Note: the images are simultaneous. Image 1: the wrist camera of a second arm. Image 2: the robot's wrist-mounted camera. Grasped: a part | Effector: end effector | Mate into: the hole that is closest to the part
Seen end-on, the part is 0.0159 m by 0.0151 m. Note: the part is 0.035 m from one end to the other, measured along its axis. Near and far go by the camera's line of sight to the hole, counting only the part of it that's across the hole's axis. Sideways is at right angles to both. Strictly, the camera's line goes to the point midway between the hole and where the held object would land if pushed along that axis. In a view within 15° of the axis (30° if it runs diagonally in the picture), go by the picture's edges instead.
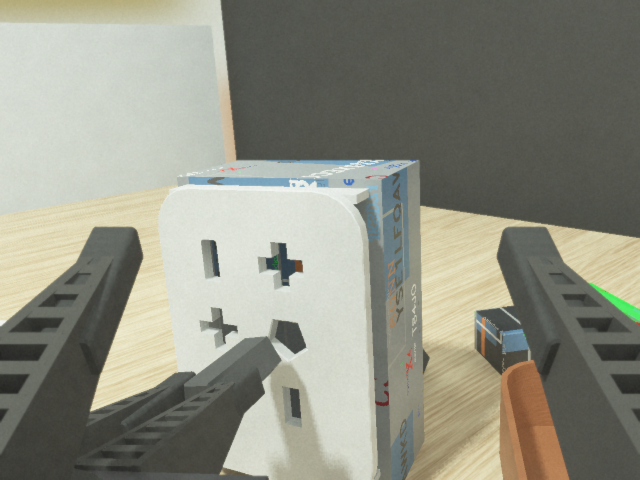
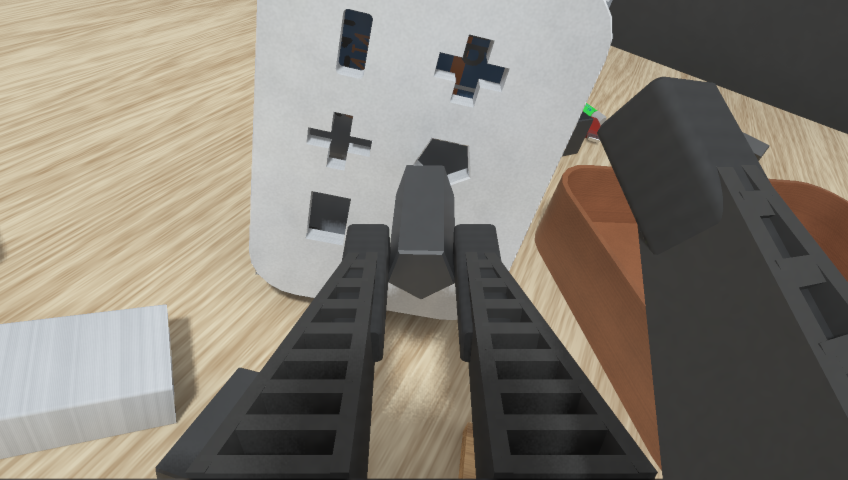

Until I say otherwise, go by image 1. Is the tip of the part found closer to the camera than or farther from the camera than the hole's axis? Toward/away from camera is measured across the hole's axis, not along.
farther

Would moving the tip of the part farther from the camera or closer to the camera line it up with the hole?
closer

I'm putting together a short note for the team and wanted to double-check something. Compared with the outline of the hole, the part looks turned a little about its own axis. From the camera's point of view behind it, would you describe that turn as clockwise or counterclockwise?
Counterclockwise

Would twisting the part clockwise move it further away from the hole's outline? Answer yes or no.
No
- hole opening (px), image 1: [286, 339]
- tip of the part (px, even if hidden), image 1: [262, 354]
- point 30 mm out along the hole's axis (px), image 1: [240, 378]
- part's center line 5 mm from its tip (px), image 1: [254, 360]
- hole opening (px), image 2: [443, 164]
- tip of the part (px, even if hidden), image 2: [425, 185]
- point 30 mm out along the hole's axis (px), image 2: [445, 230]
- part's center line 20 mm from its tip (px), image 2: [422, 232]
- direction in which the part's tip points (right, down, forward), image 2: [0.03, -0.64, 0.77]
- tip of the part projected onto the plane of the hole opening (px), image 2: [425, 167]
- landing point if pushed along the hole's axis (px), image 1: [275, 343]
